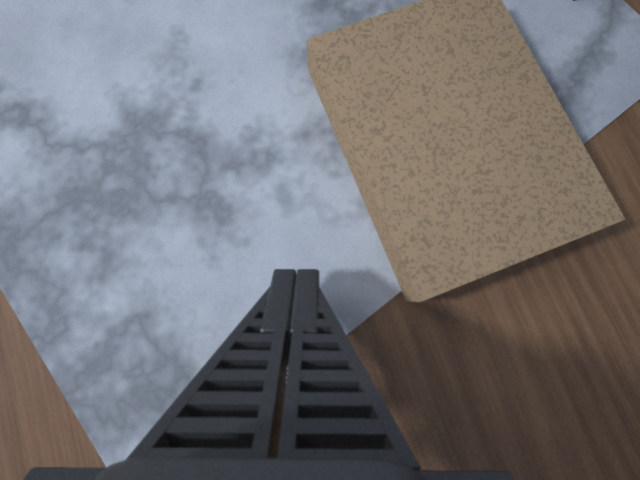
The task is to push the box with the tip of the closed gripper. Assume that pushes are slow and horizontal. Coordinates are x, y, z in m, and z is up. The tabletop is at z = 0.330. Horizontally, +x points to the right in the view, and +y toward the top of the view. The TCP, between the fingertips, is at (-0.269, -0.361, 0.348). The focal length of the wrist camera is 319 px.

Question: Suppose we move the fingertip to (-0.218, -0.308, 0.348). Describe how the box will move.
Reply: It slides along with almost no turn.

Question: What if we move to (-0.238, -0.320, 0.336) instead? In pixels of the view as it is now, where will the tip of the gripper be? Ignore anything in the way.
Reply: (363, 200)

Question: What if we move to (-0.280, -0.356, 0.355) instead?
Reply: (267, 271)

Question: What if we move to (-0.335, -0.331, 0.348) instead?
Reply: (148, 216)
